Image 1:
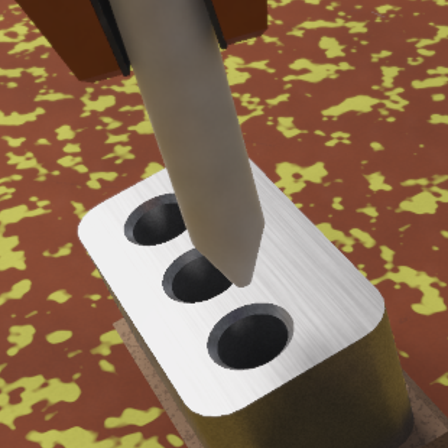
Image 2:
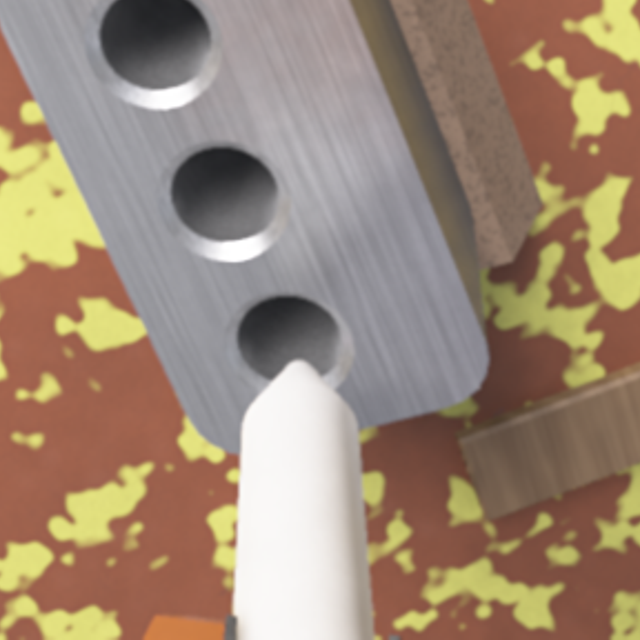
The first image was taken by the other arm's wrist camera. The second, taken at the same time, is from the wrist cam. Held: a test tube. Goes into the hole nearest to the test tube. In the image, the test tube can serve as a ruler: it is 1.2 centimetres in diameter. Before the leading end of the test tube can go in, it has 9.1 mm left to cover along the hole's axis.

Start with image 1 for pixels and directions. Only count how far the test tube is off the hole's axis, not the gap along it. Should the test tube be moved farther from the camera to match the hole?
No
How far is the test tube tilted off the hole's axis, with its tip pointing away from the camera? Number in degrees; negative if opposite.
-1
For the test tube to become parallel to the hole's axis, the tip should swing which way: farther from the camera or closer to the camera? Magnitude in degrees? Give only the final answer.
Farther, 1°
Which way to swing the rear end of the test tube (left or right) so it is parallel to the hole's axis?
Left
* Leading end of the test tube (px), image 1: (243, 281)
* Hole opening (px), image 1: (250, 335)
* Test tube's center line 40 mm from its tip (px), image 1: (174, 55)
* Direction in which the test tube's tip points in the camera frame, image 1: [0.20, 0.66, 0.73]
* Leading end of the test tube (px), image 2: (299, 372)
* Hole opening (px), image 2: (288, 347)
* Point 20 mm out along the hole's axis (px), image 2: (276, 462)
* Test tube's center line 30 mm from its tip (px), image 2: (302, 566)
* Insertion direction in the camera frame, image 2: [0.12, -0.34, 0.93]
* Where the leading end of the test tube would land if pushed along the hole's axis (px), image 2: (304, 324)
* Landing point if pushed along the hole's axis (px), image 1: (258, 319)
